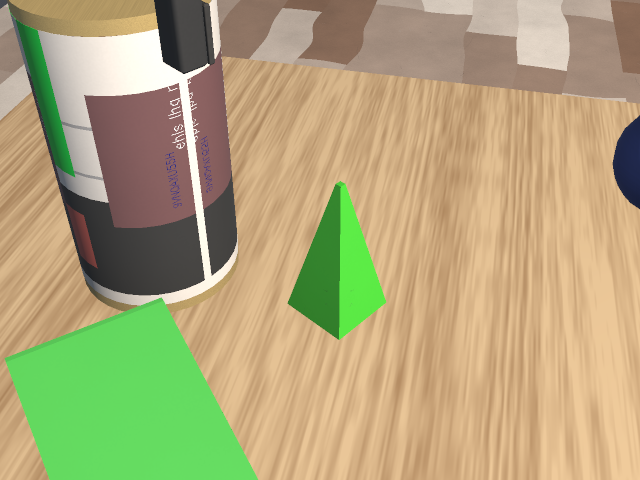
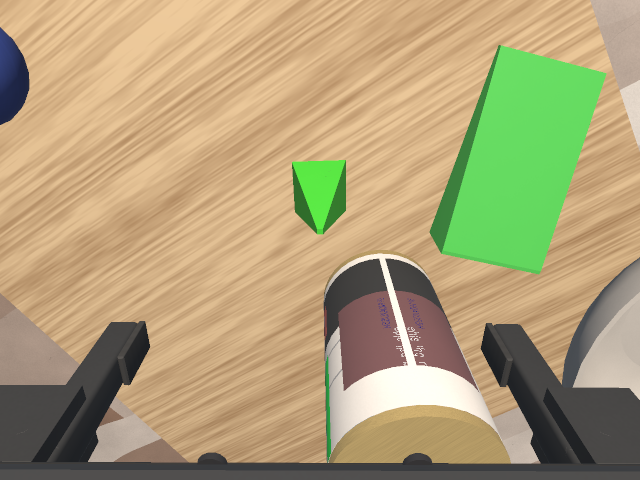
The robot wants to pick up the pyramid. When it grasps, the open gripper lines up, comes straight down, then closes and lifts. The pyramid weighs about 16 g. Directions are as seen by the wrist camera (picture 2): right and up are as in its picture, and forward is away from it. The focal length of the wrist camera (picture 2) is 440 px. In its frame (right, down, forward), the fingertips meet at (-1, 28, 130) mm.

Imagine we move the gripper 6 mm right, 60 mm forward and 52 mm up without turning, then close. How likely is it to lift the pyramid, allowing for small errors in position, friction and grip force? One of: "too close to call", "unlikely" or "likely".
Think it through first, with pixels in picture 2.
Open fingertips: (216, 182) and (445, 184)
Their height above the table: 45 mm
Way in: clear.
Between the pads: nothing. They close 7 mm to the side of it.
Answer: unlikely
